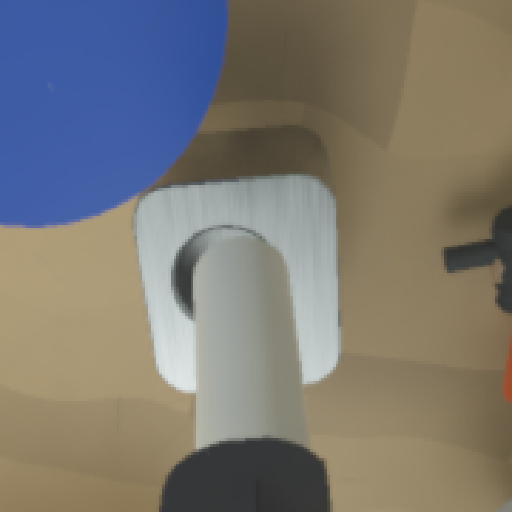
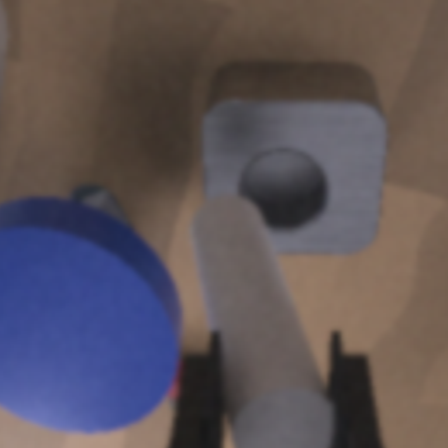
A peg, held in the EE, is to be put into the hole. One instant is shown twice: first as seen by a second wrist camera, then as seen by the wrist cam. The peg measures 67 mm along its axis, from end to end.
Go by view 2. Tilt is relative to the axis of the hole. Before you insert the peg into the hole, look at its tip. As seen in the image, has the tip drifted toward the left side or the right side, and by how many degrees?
The left side, 10 degrees
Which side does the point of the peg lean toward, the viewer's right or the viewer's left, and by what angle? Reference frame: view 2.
The viewer's left, 10°
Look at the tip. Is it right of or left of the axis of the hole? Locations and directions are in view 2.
left
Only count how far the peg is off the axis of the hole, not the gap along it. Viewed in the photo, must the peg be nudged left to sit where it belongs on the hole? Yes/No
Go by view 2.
No
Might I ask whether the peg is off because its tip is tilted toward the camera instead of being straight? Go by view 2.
No
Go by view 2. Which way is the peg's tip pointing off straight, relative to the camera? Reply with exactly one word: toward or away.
away
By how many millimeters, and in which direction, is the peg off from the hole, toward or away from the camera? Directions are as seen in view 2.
4 mm toward the camera
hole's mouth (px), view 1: (227, 281)
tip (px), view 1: (241, 279)
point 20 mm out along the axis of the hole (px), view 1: (225, 329)
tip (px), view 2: (227, 230)
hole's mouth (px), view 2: (283, 193)
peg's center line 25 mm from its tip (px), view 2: (244, 288)
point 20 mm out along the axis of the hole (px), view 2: (284, 232)
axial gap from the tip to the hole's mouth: 27 mm
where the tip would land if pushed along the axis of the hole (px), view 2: (232, 176)
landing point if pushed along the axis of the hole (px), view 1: (243, 217)
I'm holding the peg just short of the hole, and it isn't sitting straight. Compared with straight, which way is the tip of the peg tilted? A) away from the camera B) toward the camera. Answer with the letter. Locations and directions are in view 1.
B
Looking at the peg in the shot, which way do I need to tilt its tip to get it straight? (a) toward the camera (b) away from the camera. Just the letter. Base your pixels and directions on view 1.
b
